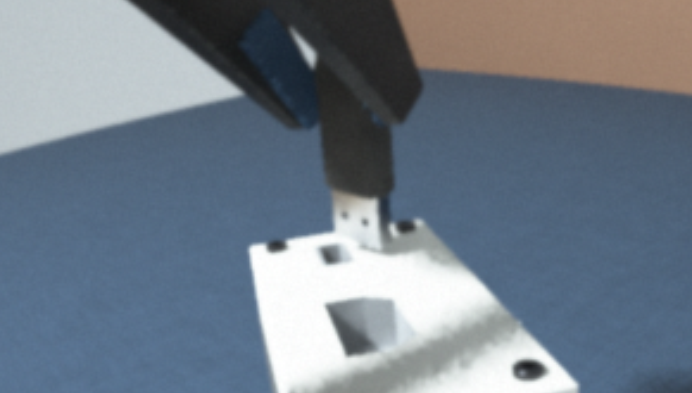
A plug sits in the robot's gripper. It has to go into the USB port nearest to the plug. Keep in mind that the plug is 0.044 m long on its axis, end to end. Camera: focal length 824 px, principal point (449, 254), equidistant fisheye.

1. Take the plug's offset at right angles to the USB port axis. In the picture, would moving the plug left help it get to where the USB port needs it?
Yes
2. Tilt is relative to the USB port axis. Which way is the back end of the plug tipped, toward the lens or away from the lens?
Toward the lens
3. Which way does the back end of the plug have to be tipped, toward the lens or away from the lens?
Away from the lens
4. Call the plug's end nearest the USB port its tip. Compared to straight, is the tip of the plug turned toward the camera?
No
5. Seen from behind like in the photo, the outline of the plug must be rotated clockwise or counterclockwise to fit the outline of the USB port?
clockwise
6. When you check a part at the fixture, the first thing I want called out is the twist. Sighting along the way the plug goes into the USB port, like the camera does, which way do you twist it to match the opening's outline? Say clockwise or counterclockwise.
clockwise
